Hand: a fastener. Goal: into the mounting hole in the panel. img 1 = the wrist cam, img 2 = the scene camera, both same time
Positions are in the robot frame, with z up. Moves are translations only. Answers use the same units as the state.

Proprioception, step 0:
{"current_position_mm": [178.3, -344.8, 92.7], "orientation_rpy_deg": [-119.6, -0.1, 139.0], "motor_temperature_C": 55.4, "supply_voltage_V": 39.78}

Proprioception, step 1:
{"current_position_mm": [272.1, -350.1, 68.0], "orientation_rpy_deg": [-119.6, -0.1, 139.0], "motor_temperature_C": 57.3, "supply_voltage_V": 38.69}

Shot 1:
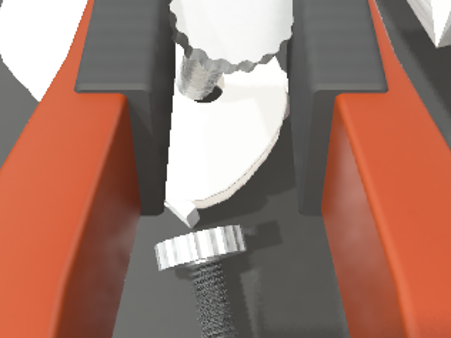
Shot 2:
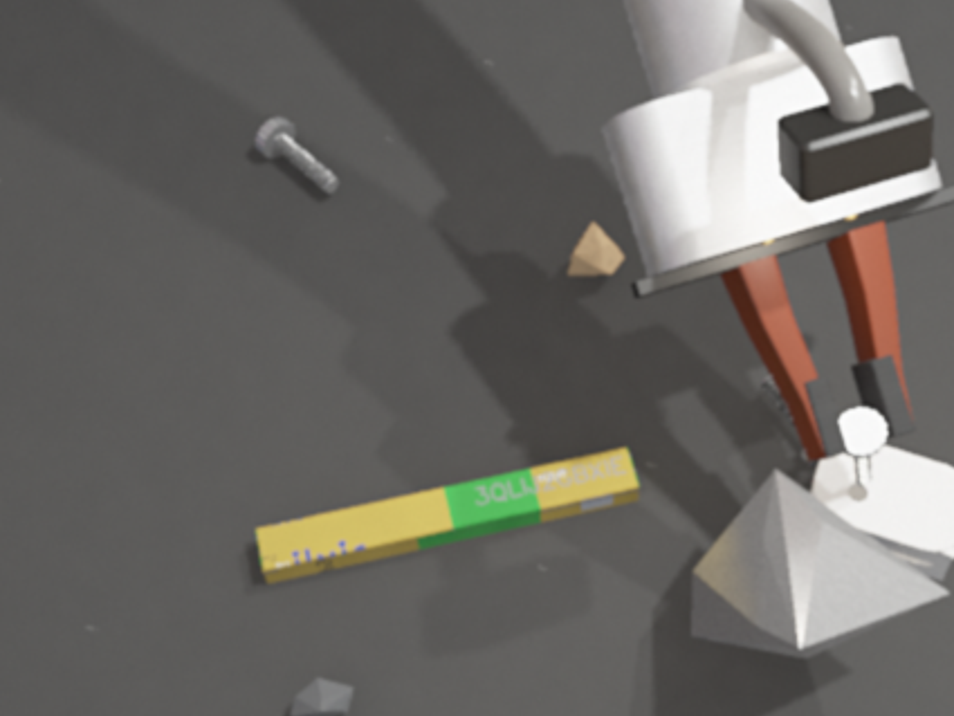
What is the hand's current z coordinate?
68.0
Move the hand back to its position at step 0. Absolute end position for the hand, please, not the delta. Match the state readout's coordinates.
[178.3, -344.8, 92.7]
